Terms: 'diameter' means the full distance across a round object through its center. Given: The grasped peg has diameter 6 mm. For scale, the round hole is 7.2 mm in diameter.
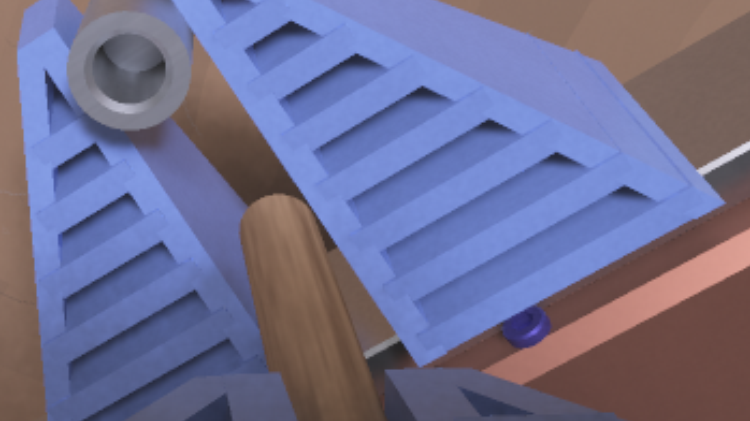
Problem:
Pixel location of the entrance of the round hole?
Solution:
(128, 71)

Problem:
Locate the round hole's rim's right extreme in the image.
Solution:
(165, 73)

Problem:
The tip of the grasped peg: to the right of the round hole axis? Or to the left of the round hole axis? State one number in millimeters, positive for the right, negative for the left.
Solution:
13

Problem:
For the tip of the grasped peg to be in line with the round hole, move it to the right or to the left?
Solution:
left

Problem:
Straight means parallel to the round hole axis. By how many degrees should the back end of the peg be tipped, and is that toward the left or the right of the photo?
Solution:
4°, toward the left.

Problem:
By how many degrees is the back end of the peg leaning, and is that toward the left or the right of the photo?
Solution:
4°, toward the right.

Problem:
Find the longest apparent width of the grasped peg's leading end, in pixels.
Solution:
78

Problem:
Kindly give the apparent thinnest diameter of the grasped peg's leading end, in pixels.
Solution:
71

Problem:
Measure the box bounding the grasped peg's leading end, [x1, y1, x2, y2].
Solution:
[239, 194, 316, 265]

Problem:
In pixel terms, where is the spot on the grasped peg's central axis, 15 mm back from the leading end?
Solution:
(305, 325)

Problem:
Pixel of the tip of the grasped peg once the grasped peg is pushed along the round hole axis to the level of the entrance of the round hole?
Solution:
(266, 117)

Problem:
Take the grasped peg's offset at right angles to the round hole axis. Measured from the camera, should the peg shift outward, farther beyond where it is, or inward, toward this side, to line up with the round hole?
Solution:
Inward

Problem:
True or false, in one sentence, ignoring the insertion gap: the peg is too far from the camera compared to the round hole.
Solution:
True, it is too far from the camera.

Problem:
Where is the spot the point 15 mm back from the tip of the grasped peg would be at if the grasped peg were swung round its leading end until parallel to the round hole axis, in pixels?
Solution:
(287, 325)

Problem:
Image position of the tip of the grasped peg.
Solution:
(277, 230)
